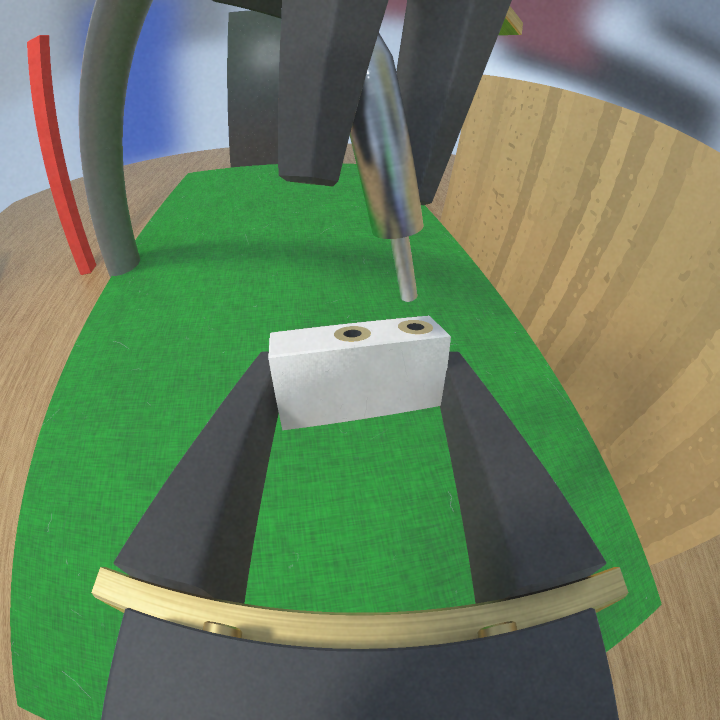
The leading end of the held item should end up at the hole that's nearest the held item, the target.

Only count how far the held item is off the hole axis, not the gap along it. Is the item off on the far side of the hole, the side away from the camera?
Yes

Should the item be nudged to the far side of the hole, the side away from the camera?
No

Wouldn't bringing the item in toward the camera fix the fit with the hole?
Yes

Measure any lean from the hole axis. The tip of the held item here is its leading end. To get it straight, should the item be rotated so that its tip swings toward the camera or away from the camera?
Toward the camera

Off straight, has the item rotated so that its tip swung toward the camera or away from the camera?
Away from the camera

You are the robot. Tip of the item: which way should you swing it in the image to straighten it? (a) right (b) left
b

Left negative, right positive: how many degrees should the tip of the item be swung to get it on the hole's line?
-8.6°

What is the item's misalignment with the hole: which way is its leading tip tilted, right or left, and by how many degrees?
Right, 8.6 degrees

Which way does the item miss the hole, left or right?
left
